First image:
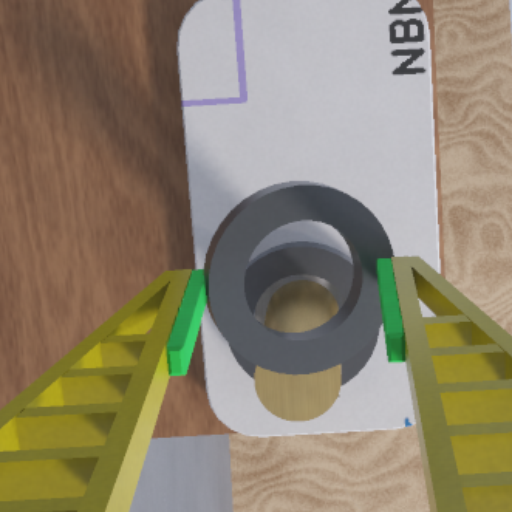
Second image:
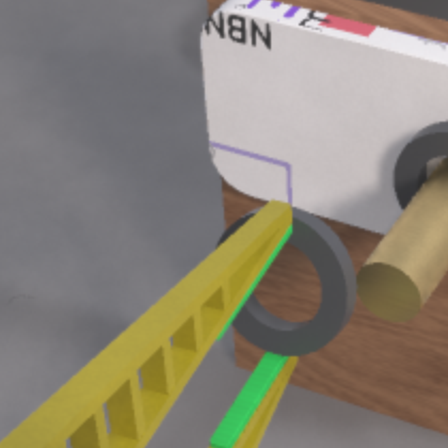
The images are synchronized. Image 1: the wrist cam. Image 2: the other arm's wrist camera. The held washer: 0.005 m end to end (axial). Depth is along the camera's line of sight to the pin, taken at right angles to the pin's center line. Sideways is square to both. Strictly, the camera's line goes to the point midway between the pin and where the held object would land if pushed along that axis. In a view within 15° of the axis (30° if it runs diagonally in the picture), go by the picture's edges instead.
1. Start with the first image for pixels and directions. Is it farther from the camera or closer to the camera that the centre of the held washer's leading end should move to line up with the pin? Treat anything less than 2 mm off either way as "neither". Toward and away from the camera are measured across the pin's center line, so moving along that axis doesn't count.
Farther
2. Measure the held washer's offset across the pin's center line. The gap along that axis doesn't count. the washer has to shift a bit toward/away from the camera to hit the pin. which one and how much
away, 19 mm
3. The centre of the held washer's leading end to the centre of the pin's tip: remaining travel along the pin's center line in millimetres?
5 mm
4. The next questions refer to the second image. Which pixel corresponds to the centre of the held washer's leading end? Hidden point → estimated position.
[289, 277]
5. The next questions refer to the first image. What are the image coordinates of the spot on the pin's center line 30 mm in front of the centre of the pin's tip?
[292, 450]
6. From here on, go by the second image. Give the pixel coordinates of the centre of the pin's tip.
[387, 292]
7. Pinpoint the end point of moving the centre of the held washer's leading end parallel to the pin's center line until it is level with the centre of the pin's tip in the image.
[301, 262]
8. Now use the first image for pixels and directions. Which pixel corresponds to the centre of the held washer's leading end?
[296, 274]
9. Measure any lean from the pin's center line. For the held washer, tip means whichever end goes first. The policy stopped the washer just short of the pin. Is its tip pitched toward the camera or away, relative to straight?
Its tip is pitched away from the camera.
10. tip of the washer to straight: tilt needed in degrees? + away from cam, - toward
-3°
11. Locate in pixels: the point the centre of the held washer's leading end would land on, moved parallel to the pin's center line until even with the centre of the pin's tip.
[297, 266]
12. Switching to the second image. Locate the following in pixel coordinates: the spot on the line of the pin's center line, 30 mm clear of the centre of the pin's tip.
[318, 389]
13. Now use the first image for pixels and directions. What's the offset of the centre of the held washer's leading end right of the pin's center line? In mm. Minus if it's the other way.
-2
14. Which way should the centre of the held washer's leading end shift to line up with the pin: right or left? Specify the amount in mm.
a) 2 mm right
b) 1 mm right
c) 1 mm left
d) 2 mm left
a
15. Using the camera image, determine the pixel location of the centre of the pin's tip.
[297, 380]
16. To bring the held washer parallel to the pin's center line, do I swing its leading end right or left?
Right
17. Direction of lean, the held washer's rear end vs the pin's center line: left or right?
Right
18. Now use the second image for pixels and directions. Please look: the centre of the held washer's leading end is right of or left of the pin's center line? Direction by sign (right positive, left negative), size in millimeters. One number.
-17
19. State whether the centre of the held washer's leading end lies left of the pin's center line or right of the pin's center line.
Left
